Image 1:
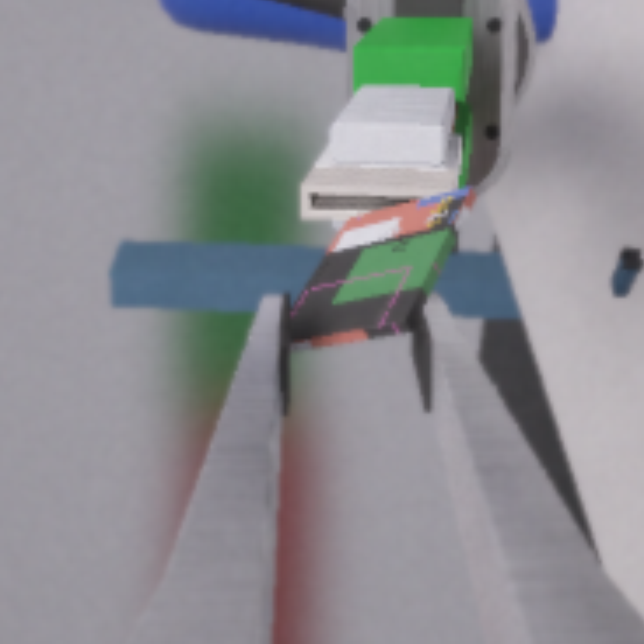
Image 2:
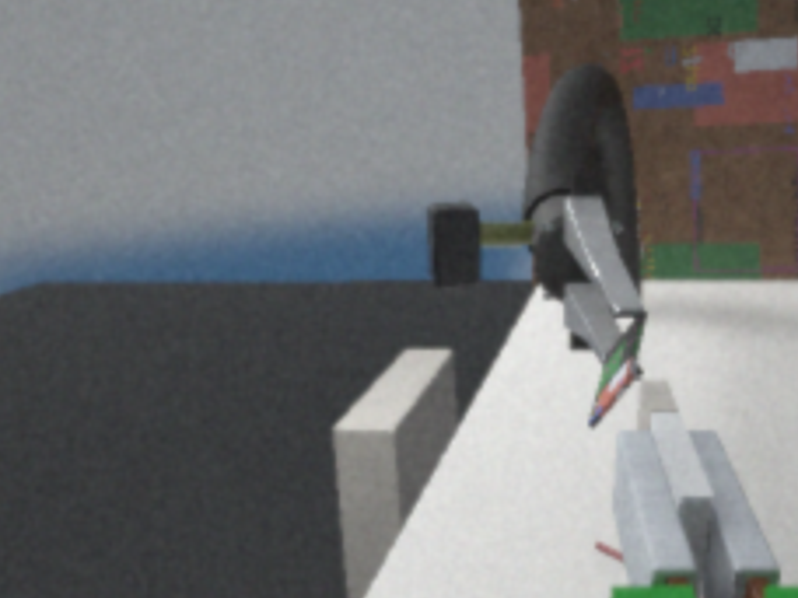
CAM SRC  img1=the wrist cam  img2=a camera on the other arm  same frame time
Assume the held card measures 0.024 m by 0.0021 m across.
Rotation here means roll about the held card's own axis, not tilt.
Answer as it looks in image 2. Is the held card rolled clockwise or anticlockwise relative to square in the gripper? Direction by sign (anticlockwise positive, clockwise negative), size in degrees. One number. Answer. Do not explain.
-31
